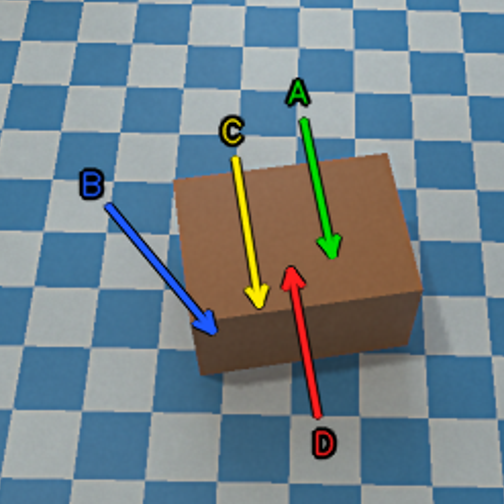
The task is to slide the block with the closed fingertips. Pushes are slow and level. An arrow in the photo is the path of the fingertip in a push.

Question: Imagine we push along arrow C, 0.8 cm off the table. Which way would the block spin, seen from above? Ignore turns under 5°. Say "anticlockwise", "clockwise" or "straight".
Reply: anticlockwise
